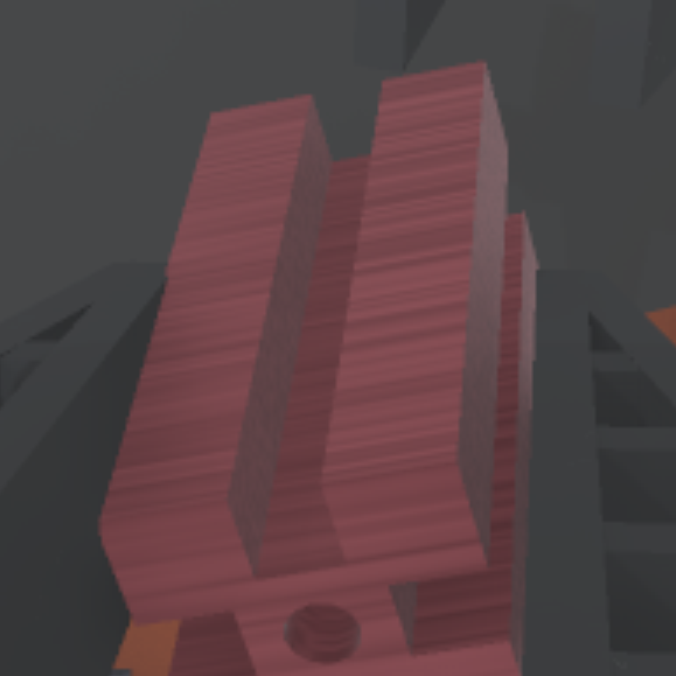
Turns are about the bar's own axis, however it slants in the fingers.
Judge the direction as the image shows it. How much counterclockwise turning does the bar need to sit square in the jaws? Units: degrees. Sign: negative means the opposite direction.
-13

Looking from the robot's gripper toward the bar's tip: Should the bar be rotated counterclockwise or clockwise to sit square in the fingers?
Clockwise
